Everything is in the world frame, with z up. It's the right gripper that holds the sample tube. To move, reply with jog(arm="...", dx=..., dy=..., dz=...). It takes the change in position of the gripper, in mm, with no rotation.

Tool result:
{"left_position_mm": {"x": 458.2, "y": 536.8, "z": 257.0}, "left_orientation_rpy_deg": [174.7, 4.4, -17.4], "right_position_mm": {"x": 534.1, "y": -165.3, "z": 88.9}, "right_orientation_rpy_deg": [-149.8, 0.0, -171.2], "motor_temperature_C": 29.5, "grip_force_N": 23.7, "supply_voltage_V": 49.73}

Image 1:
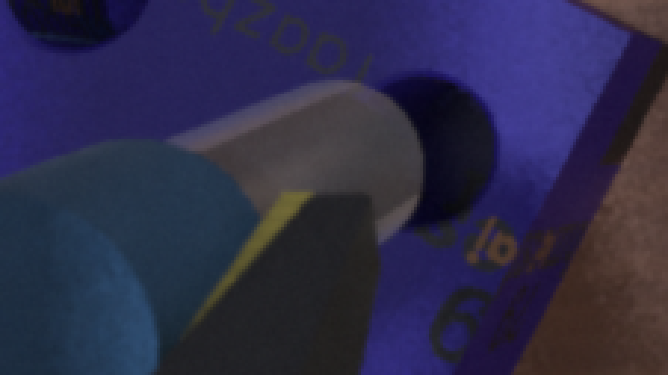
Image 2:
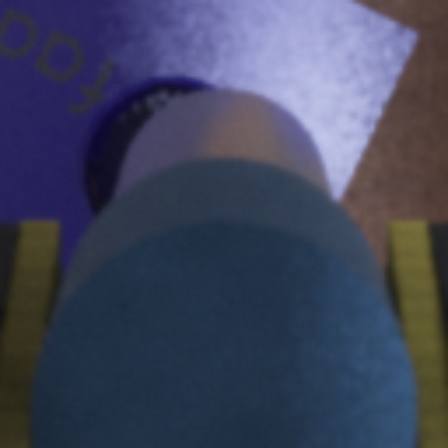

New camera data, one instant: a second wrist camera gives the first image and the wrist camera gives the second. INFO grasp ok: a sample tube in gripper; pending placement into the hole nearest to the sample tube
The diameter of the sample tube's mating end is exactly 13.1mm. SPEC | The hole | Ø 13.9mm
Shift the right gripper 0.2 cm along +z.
jog(arm="right", dx=0.0, dy=0.0, dz=2.0)
